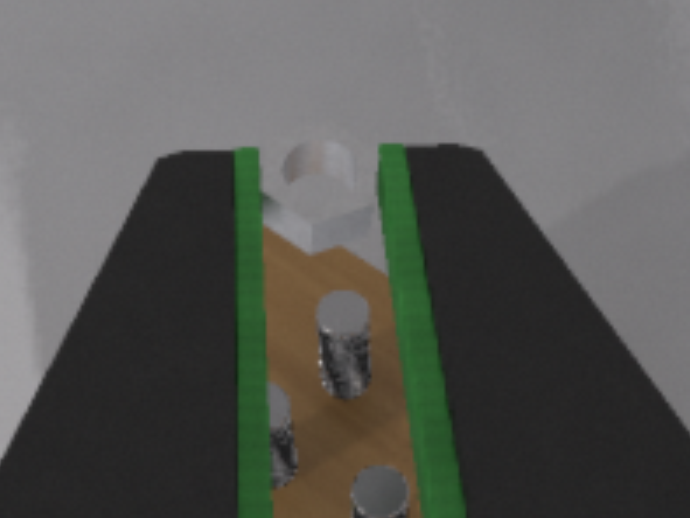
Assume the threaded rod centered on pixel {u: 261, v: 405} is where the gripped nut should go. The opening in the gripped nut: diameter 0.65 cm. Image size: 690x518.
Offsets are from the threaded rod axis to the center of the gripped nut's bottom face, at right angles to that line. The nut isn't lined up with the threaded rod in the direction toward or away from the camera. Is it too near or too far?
Too far
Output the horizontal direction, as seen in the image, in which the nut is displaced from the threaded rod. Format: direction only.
right
